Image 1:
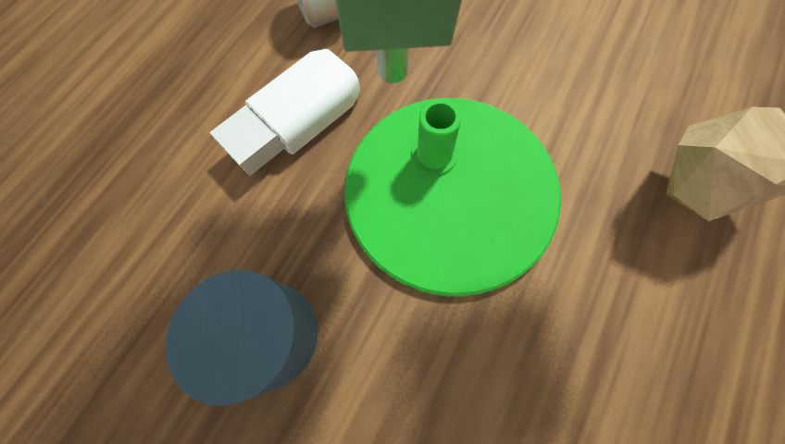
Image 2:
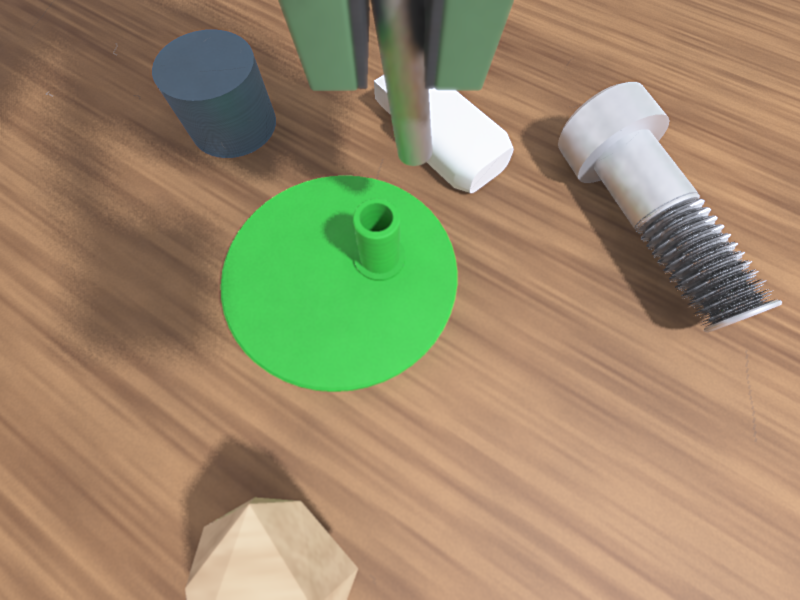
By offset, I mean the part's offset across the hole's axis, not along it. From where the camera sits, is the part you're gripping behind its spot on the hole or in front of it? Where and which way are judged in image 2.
Behind
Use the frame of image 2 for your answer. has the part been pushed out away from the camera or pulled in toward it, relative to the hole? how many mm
pushed out away from the camera, 14.0 mm
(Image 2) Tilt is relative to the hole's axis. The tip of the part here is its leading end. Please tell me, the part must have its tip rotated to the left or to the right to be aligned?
To the left.
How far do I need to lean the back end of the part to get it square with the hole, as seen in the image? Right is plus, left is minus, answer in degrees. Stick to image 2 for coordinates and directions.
7°
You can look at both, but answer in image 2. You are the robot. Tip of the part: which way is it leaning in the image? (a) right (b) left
a
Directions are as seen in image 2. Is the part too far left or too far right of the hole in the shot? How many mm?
Right, 10.8 mm
